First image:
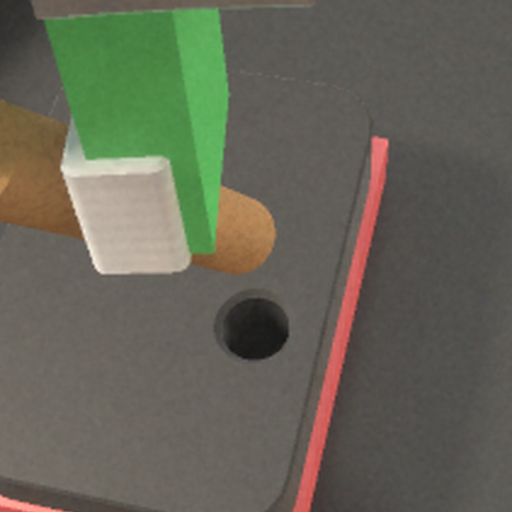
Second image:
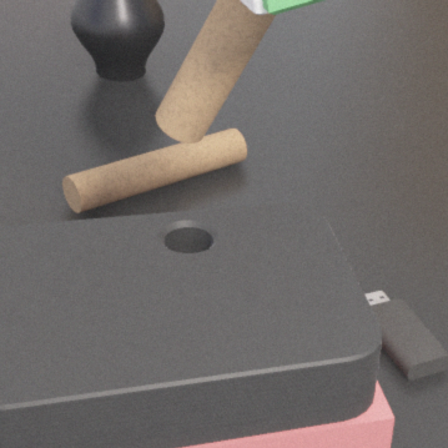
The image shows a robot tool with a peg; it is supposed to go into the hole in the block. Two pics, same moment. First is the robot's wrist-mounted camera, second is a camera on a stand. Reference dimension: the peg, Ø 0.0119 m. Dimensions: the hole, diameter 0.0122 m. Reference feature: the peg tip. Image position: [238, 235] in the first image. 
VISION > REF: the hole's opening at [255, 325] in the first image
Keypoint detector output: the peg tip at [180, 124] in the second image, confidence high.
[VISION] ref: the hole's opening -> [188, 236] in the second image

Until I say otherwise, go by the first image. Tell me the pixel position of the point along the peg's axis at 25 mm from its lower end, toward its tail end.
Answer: [156, 209]
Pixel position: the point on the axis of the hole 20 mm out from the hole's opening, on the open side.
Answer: [244, 277]
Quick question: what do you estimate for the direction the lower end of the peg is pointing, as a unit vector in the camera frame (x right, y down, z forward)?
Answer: [0.33, -0.10, 0.94]
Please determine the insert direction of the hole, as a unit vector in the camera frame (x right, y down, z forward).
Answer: [0.00, 0.23, 0.97]
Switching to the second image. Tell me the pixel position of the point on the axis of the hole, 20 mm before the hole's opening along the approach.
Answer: [187, 166]
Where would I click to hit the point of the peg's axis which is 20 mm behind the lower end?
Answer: [216, 60]
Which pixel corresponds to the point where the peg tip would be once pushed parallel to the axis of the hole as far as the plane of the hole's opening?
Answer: [182, 237]
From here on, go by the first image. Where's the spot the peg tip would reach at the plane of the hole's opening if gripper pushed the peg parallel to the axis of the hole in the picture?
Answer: [255, 318]
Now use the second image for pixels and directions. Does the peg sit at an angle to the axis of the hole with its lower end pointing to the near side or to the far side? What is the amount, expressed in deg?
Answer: far side, 12.3 deg
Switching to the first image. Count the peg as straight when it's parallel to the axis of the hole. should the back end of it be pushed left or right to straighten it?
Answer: right
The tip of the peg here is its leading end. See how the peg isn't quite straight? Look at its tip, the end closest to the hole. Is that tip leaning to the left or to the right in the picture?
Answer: Right
